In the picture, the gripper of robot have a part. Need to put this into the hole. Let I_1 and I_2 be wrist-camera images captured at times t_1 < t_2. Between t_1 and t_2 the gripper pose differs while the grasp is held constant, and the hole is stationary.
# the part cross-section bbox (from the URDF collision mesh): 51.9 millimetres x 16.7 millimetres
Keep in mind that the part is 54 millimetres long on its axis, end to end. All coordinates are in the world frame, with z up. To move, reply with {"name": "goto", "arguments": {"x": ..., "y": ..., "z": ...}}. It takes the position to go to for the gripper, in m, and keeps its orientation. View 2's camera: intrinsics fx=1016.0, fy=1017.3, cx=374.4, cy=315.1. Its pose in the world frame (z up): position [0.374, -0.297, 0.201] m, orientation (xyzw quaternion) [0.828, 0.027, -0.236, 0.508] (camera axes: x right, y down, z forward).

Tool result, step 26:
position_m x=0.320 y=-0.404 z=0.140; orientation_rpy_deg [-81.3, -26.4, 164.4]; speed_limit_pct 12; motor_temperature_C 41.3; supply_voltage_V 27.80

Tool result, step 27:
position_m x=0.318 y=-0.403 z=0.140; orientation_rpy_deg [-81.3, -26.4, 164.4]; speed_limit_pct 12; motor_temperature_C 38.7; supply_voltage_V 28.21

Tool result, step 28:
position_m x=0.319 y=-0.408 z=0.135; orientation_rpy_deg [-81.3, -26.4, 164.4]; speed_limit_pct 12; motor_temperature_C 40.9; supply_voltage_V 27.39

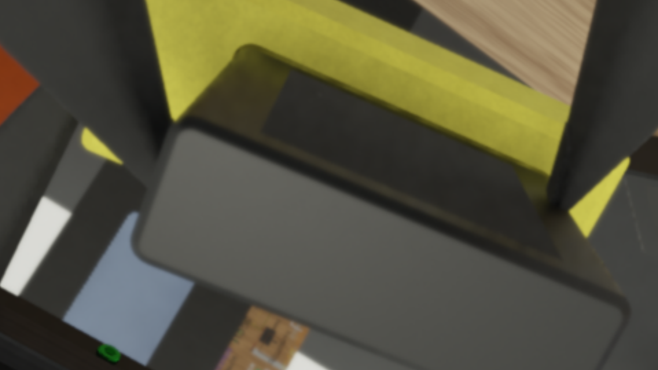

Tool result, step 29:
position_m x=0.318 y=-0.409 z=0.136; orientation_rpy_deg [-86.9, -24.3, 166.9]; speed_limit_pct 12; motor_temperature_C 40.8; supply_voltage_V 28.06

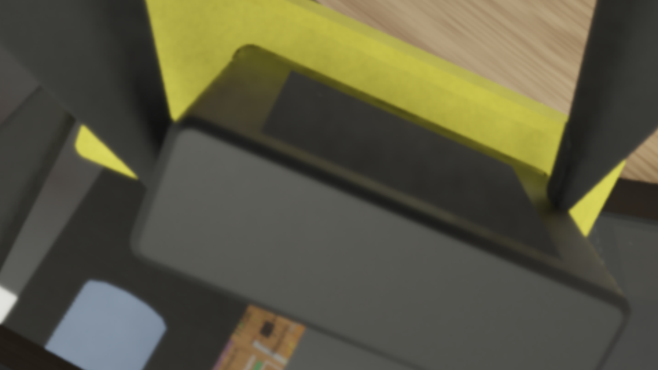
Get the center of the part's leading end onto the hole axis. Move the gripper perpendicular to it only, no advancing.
{"name": "goto", "arguments": {"x": 0.318, "y": -0.409, "z": 0.136}}

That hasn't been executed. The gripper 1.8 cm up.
{"name": "goto", "arguments": {"x": 0.318, "y": -0.409, "z": 0.154}}
